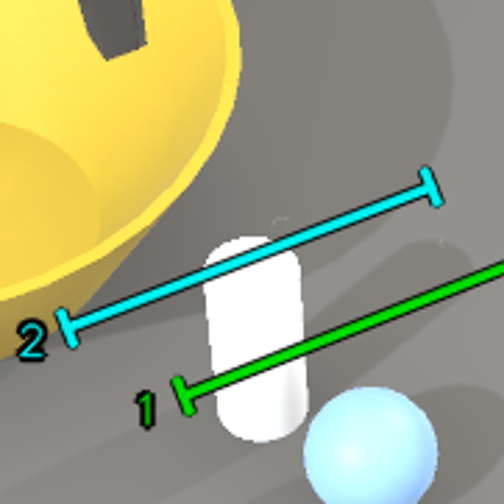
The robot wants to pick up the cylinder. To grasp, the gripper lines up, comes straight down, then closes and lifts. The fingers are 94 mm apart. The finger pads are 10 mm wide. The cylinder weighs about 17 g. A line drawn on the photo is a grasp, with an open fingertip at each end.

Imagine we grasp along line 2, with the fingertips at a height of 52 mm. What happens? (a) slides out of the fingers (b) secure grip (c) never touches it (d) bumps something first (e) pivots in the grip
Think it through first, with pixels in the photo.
Open fingertips: [67, 328] and [431, 187]
Way in: clear.
Between the pads: nothing. They close 3 mm short of it.
Answer: c
